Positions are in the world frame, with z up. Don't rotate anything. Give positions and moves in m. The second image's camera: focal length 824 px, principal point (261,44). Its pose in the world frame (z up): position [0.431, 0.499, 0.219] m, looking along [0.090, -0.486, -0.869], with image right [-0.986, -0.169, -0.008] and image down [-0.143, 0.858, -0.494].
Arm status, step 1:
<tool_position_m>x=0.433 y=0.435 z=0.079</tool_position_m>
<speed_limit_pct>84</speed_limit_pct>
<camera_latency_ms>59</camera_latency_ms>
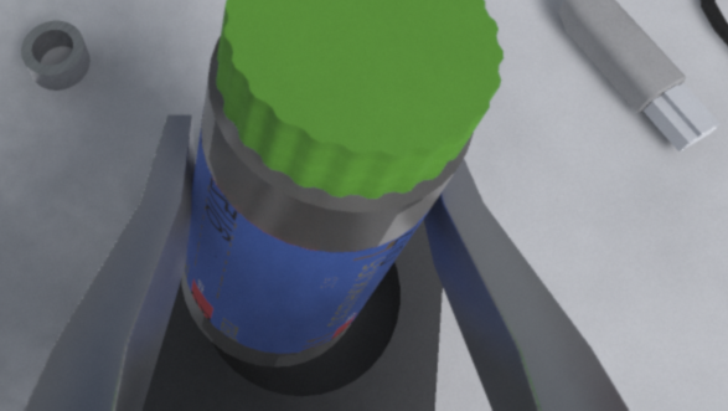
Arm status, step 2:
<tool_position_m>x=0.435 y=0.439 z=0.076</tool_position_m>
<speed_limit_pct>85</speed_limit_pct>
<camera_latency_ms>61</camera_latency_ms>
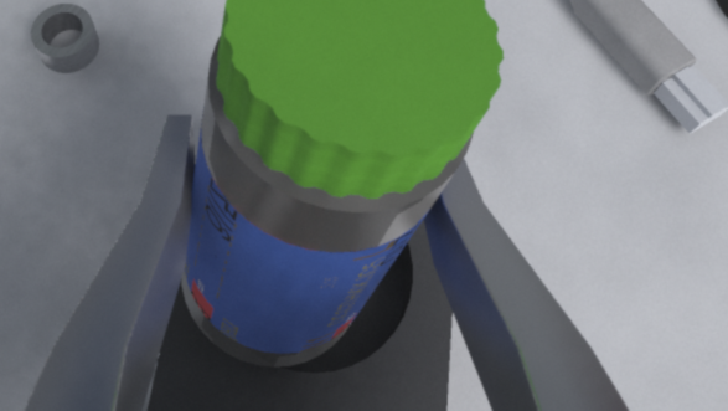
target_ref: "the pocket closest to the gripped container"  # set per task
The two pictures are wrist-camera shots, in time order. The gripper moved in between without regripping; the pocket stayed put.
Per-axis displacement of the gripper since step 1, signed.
x=0.002 y=0.004 z=-0.003

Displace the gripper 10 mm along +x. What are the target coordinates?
x=0.445 y=0.439 z=0.076
